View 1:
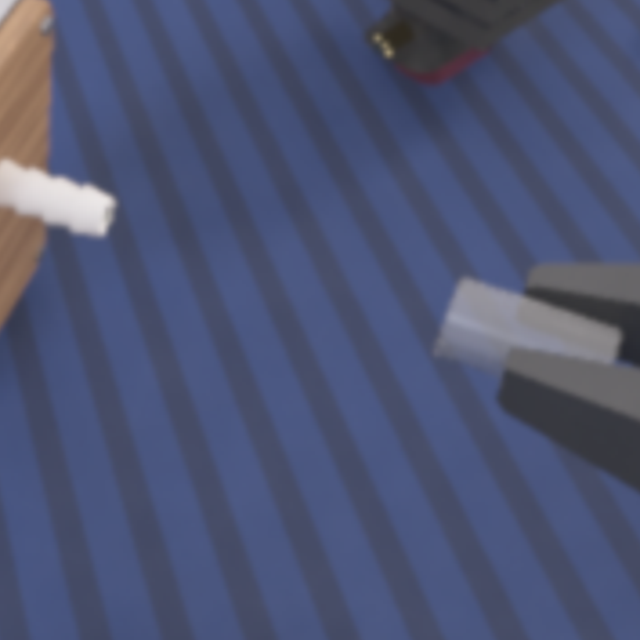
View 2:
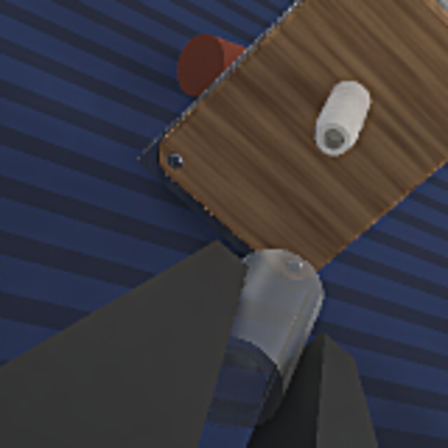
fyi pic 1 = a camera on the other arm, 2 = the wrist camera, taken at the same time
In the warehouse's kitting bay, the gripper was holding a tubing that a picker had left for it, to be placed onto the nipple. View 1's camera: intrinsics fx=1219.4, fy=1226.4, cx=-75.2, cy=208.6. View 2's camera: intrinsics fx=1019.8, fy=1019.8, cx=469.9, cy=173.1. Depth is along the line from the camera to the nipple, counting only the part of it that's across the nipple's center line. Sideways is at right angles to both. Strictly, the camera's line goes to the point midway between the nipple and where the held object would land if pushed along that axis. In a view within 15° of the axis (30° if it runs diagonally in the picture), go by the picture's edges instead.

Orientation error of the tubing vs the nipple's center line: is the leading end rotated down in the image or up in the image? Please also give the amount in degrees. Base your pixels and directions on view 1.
Up, 1.5°
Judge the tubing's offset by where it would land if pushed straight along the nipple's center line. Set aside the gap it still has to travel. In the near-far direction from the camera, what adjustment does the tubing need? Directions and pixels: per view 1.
Move it farther from the camera.
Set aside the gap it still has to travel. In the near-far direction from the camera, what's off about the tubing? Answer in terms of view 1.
It's too near the camera.
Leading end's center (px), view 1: [447, 315]
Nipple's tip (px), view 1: [106, 217]
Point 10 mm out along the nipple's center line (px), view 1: [154, 233]
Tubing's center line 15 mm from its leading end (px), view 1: [536, 346]
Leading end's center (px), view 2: [277, 289]
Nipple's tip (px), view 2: [332, 139]
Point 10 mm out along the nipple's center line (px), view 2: [324, 158]
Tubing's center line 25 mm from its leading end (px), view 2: [230, 380]
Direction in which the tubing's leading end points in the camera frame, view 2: [0.07, -0.37, 0.93]
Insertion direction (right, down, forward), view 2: [0.05, -0.42, 0.91]
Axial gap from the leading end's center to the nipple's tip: 64.1 mm
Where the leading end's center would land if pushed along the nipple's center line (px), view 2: [344, 131]
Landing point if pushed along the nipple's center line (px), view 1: [107, 205]
